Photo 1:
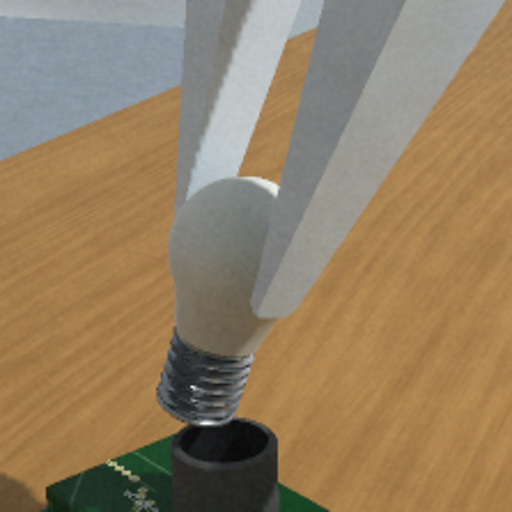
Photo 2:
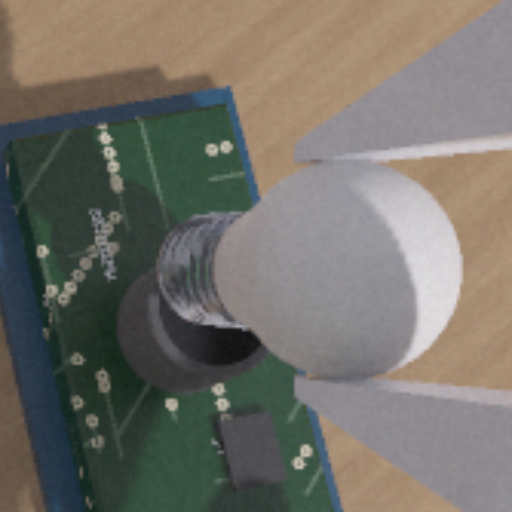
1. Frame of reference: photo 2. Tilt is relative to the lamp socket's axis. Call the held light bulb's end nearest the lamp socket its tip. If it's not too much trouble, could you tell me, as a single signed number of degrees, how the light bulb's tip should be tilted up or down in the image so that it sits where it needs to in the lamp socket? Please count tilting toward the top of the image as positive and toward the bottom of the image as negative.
-12°
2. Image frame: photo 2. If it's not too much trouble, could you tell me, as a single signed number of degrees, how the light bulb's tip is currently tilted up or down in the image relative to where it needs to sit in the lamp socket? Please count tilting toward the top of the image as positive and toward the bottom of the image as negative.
+12°
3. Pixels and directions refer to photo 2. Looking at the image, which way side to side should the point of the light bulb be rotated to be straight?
Right
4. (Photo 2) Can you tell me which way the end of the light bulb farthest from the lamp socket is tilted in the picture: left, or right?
Right
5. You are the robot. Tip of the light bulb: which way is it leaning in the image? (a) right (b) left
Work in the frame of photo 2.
b
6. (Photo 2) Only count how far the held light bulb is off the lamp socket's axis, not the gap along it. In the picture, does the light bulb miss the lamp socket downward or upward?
It misses upward in the picture.
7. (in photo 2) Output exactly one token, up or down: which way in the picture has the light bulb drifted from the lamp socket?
up
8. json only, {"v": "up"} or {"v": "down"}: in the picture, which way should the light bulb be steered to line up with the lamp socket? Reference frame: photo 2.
{"v": "down"}
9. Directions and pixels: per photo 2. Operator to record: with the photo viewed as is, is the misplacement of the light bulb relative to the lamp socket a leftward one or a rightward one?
Leftward
